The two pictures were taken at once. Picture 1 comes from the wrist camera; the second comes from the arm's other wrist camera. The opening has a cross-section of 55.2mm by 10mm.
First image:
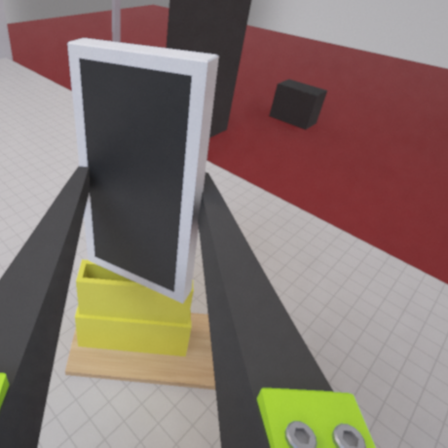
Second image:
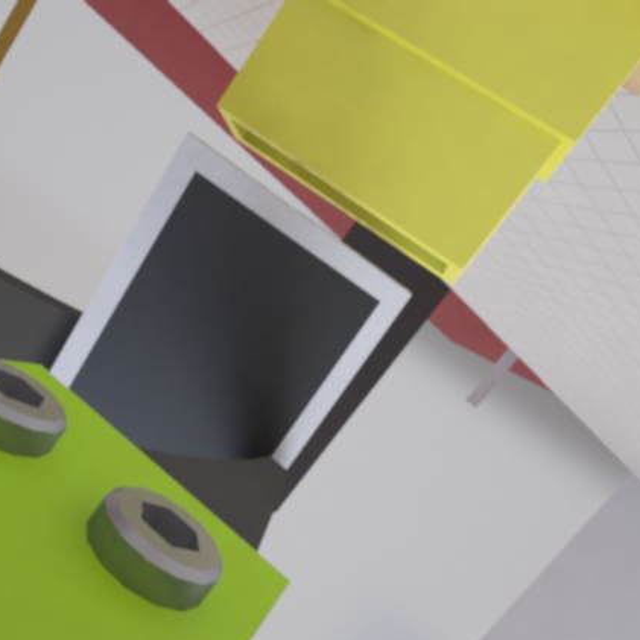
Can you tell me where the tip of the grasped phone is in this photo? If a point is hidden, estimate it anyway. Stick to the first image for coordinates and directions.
(137, 275)

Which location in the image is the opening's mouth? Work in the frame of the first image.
(135, 274)

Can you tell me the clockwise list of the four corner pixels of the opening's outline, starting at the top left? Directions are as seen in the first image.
(85, 263), (187, 271), (188, 286), (82, 277)

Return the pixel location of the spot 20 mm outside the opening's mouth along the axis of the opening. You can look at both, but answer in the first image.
(136, 247)

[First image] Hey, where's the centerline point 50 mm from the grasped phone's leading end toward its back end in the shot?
(137, 190)

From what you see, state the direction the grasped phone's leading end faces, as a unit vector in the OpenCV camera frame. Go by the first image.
[0.00, 0.85, 0.53]

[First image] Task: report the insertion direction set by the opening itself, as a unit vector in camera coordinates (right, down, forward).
[-0.03, 0.81, 0.58]

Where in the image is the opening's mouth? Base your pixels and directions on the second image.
(336, 196)

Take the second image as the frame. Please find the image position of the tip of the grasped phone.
(302, 216)

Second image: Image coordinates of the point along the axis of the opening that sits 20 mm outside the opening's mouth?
(280, 275)

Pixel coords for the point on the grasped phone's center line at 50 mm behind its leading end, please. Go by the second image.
(173, 416)

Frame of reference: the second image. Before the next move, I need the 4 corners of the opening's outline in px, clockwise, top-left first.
(230, 118), (448, 264), (443, 275), (241, 139)

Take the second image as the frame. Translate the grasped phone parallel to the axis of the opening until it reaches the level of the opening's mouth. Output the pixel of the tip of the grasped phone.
(328, 180)

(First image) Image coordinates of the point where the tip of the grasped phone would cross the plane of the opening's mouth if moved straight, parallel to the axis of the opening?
(136, 286)

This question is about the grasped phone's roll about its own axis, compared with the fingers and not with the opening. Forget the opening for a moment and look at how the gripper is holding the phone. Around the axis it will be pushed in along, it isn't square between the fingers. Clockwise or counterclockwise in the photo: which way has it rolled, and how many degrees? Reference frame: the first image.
clockwise, 29 degrees

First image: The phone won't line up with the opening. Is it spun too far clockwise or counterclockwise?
It's spun 26° too far clockwise.

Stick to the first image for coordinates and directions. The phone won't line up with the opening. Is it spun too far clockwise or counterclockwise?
It's spun 26° too far clockwise.

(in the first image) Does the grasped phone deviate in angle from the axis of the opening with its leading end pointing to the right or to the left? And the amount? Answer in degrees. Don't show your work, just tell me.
right, 2°

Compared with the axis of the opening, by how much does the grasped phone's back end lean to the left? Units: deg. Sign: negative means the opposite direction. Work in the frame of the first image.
2

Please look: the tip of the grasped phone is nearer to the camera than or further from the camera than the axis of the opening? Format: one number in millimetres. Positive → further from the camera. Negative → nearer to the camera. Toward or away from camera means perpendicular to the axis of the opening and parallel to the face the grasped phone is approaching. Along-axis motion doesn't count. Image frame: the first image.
-8

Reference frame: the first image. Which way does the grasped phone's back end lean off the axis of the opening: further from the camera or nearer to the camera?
further

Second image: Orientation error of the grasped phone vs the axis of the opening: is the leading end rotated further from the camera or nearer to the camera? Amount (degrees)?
nearer, 2°
